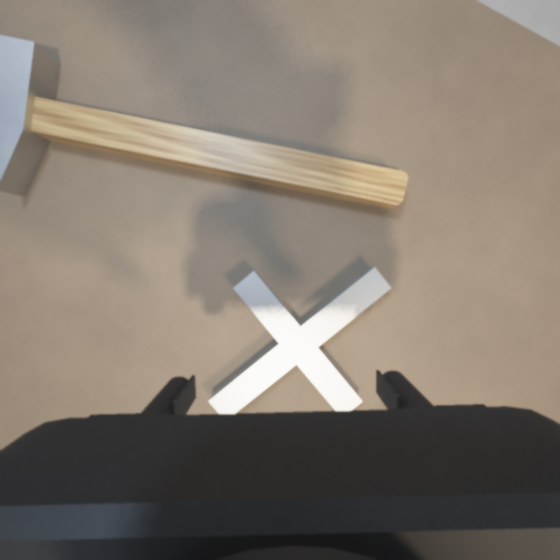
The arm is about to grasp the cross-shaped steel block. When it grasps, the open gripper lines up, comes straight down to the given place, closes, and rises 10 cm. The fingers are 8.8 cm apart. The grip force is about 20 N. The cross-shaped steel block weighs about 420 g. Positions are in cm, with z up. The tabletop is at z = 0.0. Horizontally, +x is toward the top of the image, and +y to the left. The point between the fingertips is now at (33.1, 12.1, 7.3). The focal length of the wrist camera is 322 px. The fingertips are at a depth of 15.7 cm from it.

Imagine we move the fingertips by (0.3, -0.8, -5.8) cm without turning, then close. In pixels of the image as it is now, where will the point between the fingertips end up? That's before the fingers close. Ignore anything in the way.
(297, 343)

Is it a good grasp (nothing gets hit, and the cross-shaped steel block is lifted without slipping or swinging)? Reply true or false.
false

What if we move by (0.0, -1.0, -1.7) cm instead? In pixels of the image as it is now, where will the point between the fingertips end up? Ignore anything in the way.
(303, 371)

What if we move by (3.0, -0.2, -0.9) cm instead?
(288, 318)

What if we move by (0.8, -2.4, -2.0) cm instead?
(328, 353)

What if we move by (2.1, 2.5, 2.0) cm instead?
(227, 353)

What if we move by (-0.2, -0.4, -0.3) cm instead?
(294, 385)

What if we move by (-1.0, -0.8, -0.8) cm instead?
(300, 396)

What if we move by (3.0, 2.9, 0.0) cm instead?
(226, 323)
